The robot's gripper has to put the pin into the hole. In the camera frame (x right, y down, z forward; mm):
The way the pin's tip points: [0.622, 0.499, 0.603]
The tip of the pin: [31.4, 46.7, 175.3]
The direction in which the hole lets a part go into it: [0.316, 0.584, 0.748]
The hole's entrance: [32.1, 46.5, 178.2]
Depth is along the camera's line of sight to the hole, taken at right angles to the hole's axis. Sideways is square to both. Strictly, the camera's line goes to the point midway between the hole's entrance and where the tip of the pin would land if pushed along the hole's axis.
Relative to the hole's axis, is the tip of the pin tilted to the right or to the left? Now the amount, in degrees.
18.7 degrees right
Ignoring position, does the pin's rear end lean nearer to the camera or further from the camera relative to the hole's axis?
further
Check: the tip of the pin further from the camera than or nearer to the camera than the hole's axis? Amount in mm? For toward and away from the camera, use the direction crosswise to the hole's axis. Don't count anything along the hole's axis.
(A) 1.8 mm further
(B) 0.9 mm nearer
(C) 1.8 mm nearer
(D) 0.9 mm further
C
